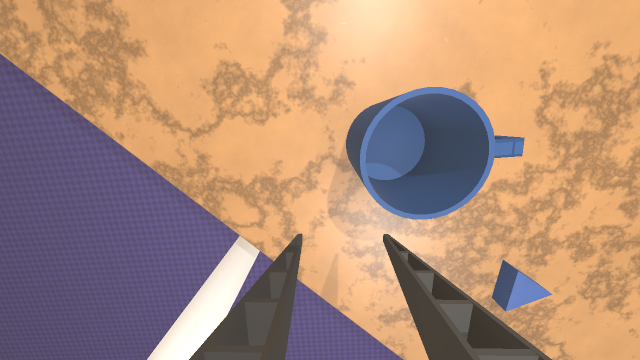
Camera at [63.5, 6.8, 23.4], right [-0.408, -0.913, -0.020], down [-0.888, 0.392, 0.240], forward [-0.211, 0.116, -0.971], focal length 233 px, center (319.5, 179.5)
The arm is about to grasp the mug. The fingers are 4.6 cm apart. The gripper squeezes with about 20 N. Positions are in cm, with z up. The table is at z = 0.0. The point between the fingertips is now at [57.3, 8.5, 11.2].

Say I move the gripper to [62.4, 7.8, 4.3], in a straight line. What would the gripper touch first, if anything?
The mug

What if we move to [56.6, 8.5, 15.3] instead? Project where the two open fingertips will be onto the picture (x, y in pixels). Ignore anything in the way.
[300, 299] and [413, 300]

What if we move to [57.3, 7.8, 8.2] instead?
[315, 213] and [381, 213]

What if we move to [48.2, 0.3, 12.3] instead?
[497, 327] and [579, 328]

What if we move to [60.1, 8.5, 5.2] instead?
[294, 171] and [352, 171]
